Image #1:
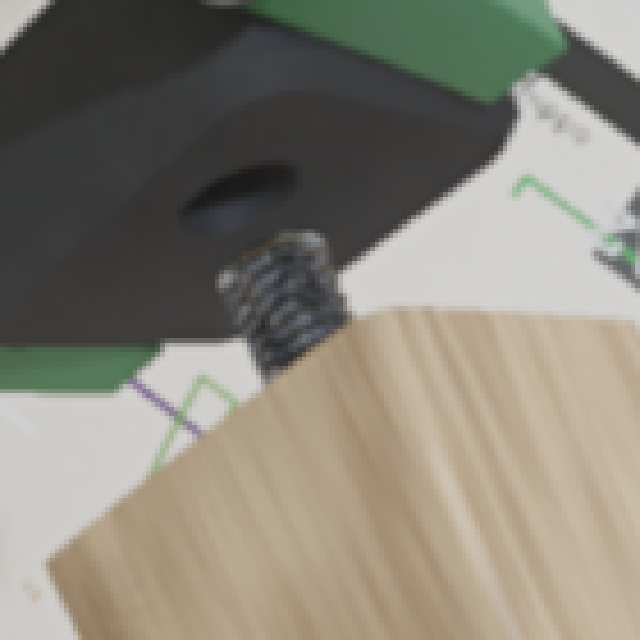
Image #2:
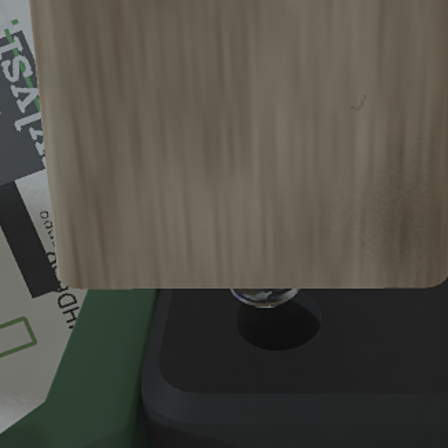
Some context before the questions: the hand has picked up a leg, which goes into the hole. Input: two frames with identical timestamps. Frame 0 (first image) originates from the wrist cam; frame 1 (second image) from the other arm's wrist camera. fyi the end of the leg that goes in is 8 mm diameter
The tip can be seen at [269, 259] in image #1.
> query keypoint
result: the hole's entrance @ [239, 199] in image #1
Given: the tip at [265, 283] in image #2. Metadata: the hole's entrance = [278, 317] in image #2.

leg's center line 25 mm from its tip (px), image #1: [412, 580]
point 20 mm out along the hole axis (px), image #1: [344, 443]
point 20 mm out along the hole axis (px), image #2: [275, 166]
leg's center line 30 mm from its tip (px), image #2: [256, 25]
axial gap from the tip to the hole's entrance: 6.0 mm
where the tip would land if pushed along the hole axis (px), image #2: [266, 326]
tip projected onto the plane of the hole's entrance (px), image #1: [239, 188]
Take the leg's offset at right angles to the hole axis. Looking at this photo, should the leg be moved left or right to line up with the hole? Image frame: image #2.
It should be moved right.
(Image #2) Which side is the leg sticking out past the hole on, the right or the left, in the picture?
left
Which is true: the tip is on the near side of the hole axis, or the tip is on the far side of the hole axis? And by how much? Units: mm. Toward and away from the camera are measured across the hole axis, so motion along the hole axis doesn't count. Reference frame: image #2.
near side, 1.2 mm
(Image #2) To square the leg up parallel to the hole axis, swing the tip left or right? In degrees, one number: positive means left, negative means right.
0
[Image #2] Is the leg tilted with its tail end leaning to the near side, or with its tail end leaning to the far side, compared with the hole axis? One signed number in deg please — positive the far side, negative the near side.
0
